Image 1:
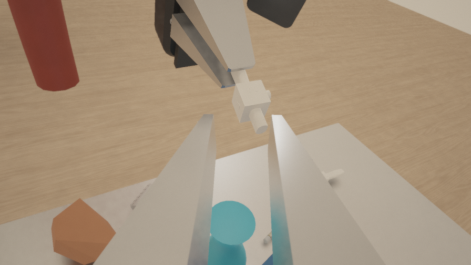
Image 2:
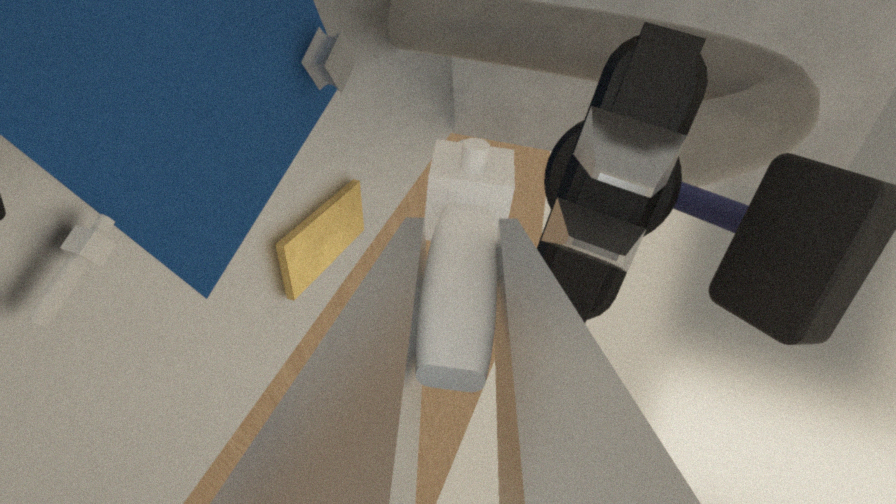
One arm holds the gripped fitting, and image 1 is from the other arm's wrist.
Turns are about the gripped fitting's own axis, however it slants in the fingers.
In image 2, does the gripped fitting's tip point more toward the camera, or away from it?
Away
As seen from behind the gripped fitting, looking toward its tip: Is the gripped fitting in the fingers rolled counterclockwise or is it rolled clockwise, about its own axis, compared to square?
Clockwise
